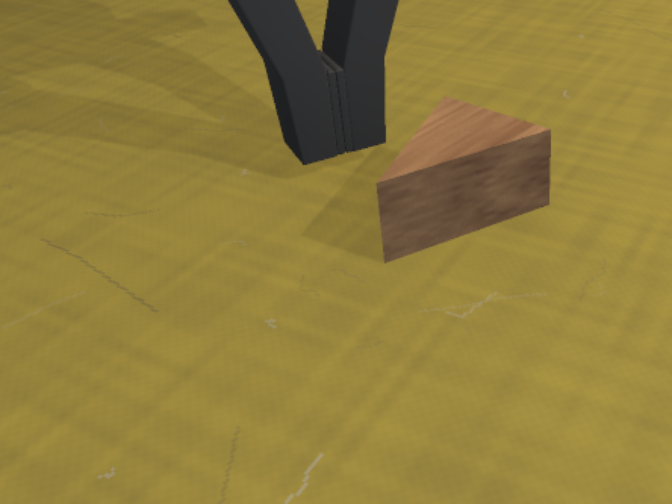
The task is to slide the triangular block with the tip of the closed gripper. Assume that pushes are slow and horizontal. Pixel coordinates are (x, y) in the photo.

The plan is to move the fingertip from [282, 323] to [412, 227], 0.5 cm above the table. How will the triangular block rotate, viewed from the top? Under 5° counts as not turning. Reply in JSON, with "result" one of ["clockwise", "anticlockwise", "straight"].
{"result": "straight"}
